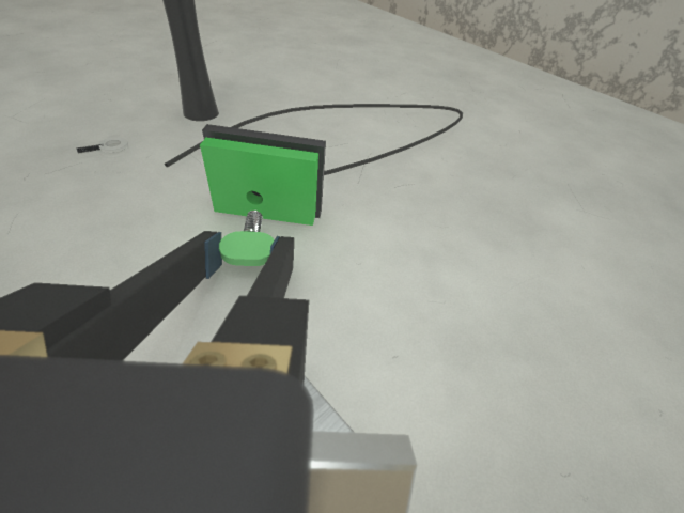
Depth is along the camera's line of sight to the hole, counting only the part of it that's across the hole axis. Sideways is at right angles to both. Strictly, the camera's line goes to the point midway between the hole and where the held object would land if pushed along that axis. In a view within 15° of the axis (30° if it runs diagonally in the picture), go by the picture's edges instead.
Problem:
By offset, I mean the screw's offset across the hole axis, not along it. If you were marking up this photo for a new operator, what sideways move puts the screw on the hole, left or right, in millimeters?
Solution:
Left, 4 mm
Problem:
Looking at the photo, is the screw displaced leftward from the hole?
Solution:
No
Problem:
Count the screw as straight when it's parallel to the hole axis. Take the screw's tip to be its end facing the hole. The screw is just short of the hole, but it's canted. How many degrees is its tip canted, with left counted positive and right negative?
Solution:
+8°
